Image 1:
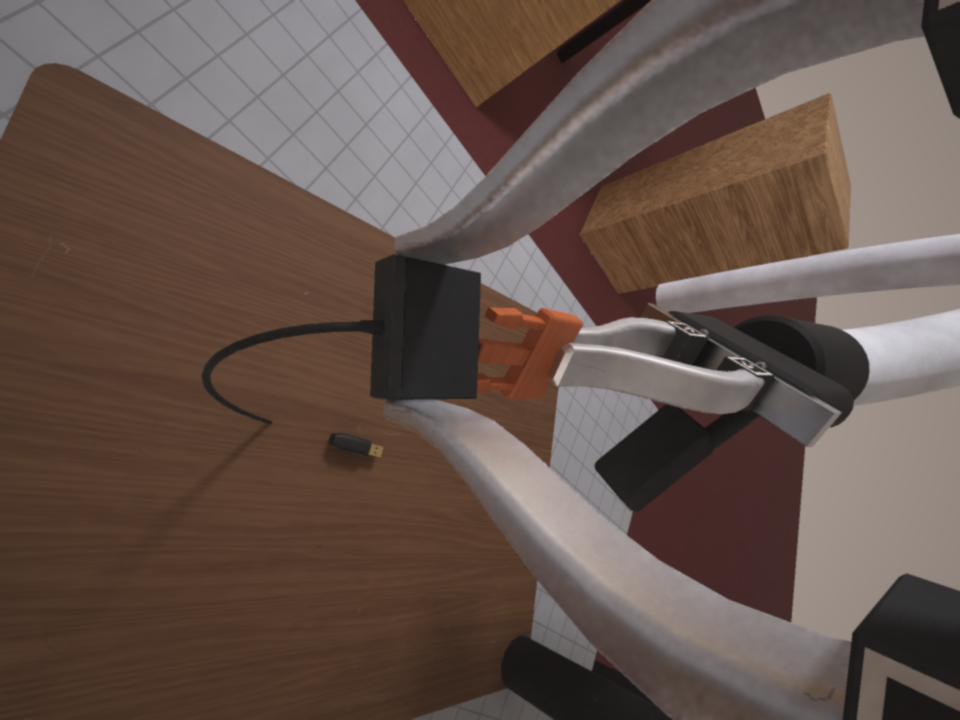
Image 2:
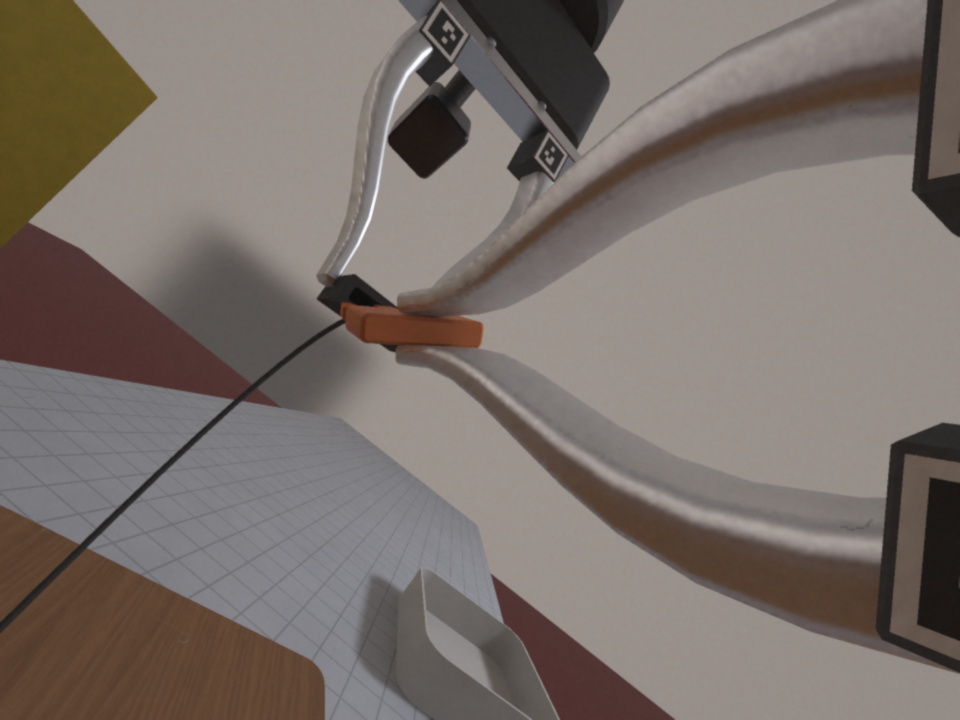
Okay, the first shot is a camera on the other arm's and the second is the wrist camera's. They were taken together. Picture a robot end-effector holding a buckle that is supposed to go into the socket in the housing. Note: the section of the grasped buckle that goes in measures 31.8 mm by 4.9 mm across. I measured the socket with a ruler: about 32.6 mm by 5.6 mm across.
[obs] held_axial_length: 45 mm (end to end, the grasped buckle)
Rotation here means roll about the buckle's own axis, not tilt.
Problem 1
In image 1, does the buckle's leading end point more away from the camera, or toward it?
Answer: Toward
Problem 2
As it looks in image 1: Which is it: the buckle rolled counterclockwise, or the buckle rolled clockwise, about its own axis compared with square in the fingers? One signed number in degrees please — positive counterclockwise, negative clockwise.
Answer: 1
